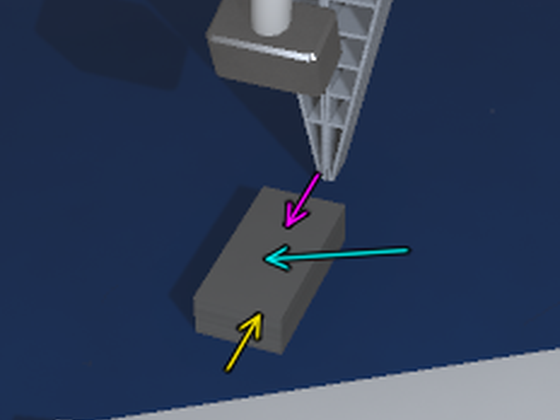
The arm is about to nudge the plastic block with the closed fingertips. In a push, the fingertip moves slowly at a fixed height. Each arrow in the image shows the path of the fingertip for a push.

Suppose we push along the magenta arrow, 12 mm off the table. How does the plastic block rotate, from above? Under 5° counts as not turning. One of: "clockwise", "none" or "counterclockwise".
none
